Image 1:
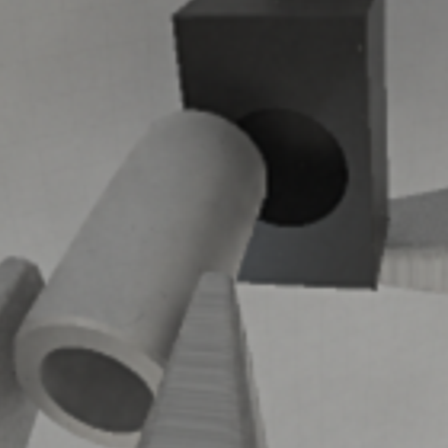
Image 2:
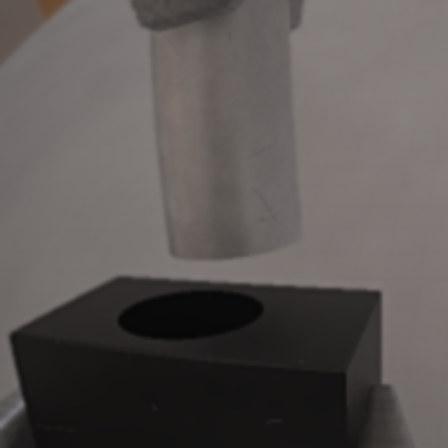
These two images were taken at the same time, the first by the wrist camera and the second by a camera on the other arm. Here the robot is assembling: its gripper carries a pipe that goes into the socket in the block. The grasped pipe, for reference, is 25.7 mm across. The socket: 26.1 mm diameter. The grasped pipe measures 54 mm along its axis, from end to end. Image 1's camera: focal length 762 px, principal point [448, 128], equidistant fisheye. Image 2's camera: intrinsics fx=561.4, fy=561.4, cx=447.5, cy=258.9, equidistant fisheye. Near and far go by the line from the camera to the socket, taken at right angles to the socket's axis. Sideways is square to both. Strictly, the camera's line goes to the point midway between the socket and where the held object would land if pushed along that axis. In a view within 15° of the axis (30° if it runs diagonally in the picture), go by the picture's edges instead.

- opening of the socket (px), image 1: [282, 170]
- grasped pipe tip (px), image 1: [198, 172]
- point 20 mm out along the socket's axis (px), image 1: [256, 224]
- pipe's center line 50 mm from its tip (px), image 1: [106, 370]
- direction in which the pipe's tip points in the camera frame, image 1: [-0.01, -0.48, 0.88]
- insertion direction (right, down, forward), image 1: [0.03, -0.41, 0.91]
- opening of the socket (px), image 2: [190, 312]
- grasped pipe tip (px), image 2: [236, 241]
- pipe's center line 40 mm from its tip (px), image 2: [219, 25]
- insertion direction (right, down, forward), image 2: [-0.04, 0.97, 0.24]
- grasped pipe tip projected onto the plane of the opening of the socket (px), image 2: [238, 290]
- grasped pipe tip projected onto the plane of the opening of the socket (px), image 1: [214, 149]
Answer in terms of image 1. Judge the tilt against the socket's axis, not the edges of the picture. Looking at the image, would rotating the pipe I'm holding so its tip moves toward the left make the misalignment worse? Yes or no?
Yes
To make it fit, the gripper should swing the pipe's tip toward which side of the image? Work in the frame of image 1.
Right
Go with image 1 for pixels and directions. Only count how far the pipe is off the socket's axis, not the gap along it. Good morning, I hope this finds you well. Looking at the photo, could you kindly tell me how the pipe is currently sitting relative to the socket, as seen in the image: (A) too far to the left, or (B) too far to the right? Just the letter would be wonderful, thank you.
A
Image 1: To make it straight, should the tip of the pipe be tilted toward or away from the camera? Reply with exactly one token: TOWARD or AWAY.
AWAY
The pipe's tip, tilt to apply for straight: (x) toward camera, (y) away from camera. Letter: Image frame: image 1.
y
